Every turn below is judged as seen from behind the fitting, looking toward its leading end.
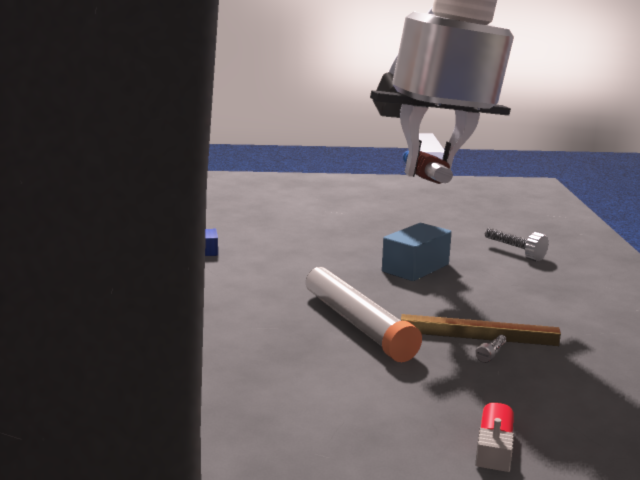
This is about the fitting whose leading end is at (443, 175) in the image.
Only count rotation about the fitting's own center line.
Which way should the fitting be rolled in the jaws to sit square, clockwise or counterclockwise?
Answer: clockwise

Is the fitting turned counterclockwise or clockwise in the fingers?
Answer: counterclockwise
